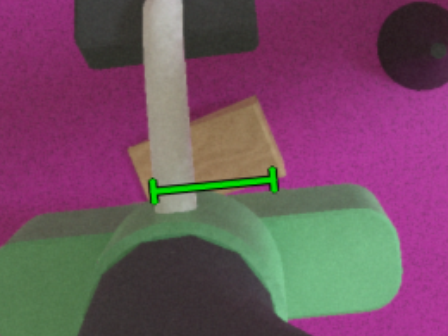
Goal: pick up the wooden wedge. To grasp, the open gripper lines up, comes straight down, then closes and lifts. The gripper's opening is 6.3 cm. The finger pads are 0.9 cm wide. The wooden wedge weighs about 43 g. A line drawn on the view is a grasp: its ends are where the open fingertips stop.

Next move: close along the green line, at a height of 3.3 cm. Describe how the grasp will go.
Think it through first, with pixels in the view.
Open fingertips: (153, 191) and (273, 179)
Way in: a finger hits the wooden wedge at (281, 175).
Answer: A finger hits the wooden wedge on the way in.
